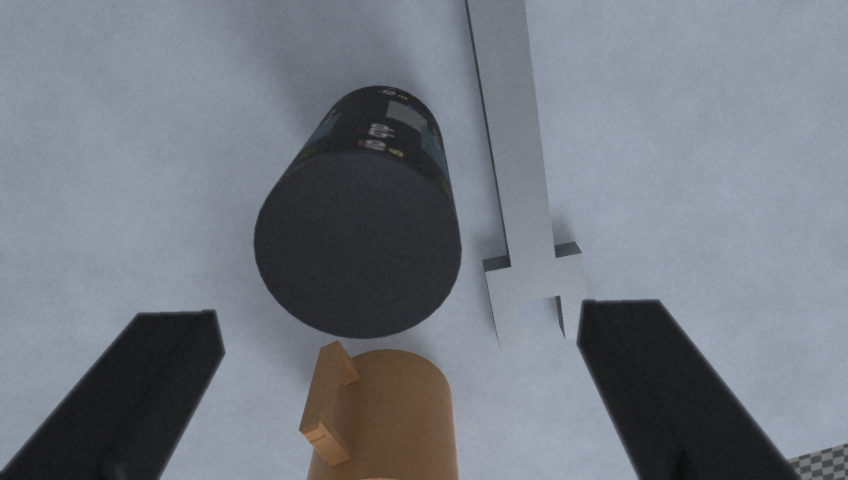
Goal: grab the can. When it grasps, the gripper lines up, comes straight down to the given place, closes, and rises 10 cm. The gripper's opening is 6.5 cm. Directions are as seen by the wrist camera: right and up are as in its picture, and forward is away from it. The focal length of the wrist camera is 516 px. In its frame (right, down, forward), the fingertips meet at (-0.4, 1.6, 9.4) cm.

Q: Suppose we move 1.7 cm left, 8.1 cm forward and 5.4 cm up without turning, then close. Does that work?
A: No.

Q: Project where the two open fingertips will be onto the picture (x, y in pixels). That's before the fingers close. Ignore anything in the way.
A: (264, 128) and (456, 123)

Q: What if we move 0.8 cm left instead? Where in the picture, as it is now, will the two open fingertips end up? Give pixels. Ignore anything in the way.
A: (175, 332) and (532, 323)

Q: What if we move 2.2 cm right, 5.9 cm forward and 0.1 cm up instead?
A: (372, 291) and (591, 285)
